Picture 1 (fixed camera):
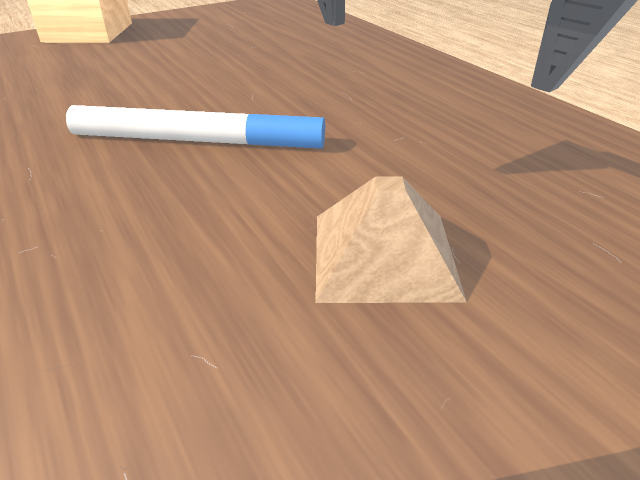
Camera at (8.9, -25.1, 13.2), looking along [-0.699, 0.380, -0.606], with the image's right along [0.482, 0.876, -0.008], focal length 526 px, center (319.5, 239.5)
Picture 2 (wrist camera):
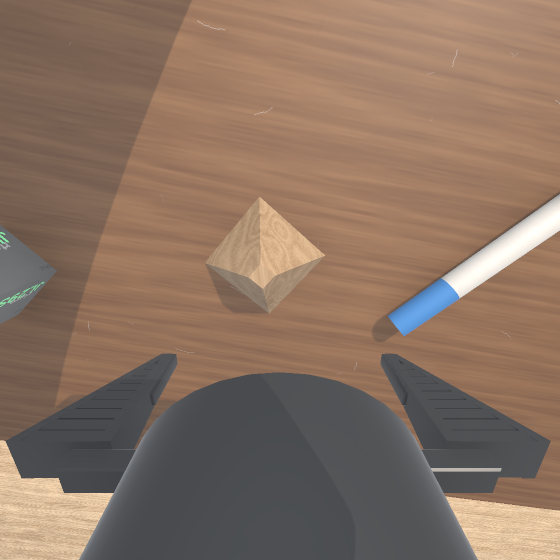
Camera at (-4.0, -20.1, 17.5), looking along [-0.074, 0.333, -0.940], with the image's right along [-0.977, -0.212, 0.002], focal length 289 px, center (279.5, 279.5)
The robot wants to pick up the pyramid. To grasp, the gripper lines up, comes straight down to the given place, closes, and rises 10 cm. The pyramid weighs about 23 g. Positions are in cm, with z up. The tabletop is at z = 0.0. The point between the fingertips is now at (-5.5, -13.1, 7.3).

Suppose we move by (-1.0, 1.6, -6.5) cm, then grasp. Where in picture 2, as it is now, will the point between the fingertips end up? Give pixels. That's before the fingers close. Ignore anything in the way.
(289, 322)

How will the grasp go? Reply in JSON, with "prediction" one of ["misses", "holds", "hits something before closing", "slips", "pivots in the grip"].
{"prediction": "misses"}
